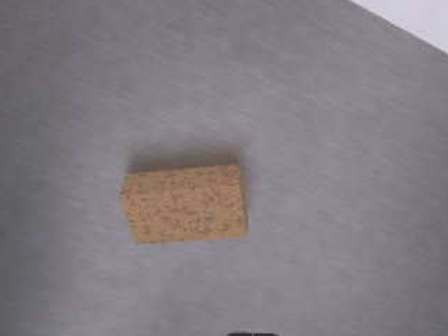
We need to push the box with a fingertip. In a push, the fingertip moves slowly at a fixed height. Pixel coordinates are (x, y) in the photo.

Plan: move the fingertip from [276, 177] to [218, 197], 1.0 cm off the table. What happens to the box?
It slides along with almost no turn.
